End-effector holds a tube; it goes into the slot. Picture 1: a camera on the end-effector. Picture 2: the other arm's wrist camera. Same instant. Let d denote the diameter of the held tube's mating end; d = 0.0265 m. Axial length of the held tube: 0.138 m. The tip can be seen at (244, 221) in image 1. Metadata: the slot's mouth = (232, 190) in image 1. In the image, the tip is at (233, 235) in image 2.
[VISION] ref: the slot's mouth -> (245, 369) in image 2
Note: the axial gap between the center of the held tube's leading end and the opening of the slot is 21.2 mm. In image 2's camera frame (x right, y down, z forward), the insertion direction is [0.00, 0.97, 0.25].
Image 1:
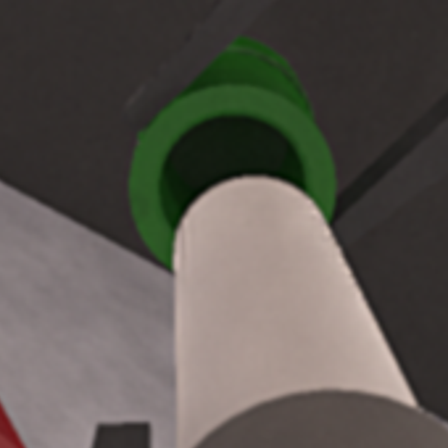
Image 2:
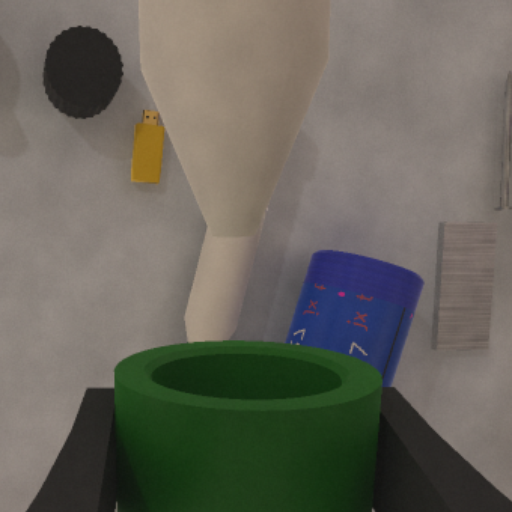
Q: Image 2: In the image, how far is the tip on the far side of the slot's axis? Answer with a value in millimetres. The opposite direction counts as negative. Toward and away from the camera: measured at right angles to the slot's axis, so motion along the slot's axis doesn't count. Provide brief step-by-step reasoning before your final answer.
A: Tip at (233, 235), slot at (245, 369)
Gap along the axis ≈ 21.2 mm
Pushed straight in, it lands at (230, 369)
Its miss has a component of 1.0 px nearer to the camera
Scale that way ≈ 1.62 px/mm
Offset = 1.0 / 1.62 = 0.6 mm
Answer: -0.6
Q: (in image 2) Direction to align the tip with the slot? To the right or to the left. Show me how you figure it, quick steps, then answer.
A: Tip at (233, 235), slot at (245, 369)
Gap along the axis ≈ 21.2 mm
Pushed straight in, it lands at (230, 369)
Its miss has a component of 14.5 px to the left
Scale that way ≈ 6.3 px/mm
Offset = 14.5 / 6.3 = 2.3 mm
Answer: Right
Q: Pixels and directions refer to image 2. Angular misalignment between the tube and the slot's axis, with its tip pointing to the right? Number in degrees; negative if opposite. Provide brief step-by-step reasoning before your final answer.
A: Tip at (233, 235)
20 mm back along its center line: (233, 94)
If it were straight, that would be at (236, 94)
The difference has a component of 3.3 px to the left
At about 6.96 px/mm, that's 3.3 / 6.96 = 0.5 mm
Its tail end leans asin(0.5 / 20) = 1° that way, so its tip points to the right
Answer: +1
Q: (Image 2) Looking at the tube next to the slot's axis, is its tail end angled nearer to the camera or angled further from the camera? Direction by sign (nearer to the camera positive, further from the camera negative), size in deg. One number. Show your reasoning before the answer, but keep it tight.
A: Tip at (233, 235)
20 mm back along its center line: (233, 94)
If it were straight, that would be at (236, 94)
The difference has a component of 0.3 px nearer to the camera
At about 0.86 px/mm, that's 0.3 / 0.86 = 0.3 mm
Its tail end leans asin(0.3 / 20) = 1° that way, so its tip points further from the camera
Answer: +1
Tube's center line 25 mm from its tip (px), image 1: (253, 257)
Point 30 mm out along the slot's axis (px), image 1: (235, 224)
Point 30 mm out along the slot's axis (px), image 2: (250, 174)
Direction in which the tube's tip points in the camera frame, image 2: [0.03, 0.96, 0.26]
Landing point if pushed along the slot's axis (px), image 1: (241, 197)
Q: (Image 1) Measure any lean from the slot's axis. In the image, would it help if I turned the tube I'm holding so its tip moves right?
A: Yes
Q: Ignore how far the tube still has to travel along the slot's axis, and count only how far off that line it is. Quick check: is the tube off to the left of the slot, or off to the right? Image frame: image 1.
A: It's off to the right.
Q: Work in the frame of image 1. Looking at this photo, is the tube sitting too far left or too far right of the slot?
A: It's sitting too far right.
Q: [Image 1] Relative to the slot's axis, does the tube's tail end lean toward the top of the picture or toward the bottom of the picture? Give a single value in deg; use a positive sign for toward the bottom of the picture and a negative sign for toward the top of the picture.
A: 0
